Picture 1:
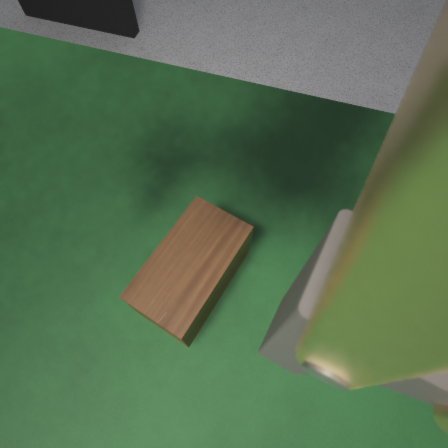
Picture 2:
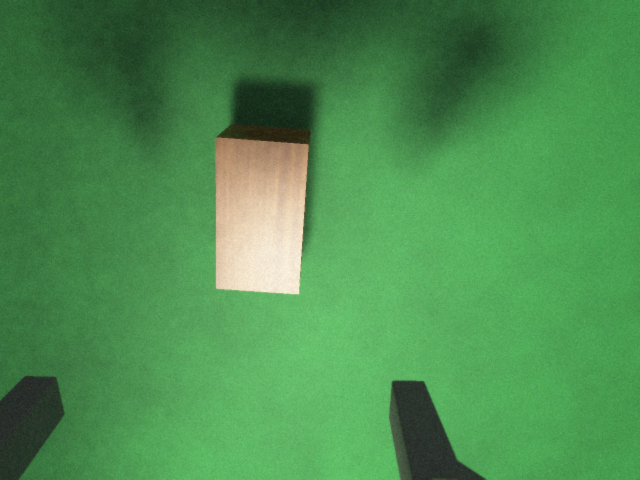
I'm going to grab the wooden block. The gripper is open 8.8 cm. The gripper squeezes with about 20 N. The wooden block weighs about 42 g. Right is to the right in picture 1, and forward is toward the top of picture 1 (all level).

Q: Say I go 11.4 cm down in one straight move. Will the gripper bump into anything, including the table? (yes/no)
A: yes
